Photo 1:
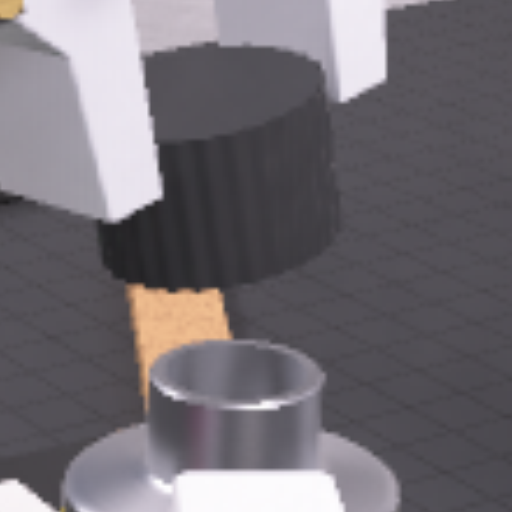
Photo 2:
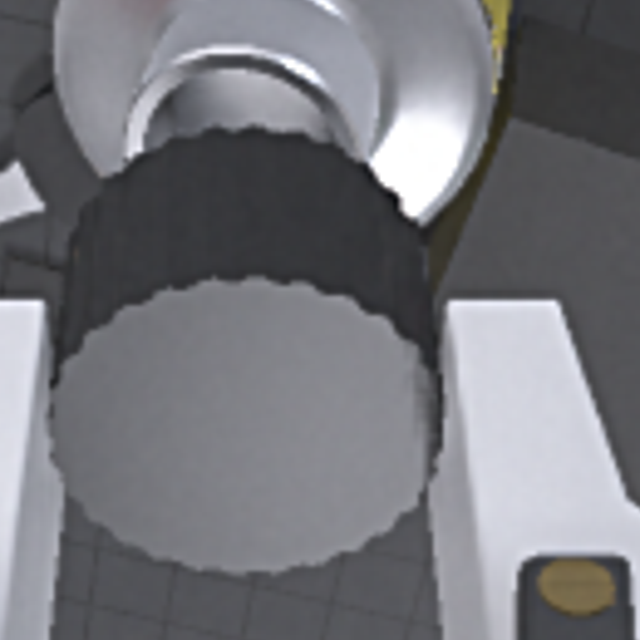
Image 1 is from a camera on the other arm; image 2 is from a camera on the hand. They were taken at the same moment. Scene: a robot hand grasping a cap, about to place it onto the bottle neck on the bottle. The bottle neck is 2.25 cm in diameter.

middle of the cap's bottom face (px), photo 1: (220, 238)
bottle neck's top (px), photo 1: (236, 371)
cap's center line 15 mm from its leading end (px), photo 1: (204, 126)
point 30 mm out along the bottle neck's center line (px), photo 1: (246, 147)
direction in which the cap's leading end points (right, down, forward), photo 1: [0.19, 0.84, 0.51]
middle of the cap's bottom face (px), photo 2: (246, 278)
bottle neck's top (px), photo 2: (240, 160)
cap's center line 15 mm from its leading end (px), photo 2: (246, 397)
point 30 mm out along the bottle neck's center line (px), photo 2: (173, 349)
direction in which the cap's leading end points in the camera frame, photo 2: [0.00, -0.66, 0.75]
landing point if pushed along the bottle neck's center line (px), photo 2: (282, 163)
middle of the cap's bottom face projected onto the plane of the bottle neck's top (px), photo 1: (214, 378)
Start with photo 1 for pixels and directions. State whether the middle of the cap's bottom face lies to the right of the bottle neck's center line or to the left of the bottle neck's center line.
left
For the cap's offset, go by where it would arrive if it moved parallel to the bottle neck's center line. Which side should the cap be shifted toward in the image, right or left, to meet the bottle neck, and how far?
Right, 2.7 mm
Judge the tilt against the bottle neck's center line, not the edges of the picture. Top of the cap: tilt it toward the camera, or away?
Away
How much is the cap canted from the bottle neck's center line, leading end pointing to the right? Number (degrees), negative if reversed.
10
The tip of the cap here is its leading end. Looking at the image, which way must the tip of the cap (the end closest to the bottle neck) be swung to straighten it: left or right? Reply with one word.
left
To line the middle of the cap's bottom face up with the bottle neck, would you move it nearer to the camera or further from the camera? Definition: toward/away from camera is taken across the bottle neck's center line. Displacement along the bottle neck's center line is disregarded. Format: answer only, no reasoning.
further
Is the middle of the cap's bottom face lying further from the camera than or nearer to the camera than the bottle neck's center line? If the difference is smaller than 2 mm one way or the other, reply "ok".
nearer
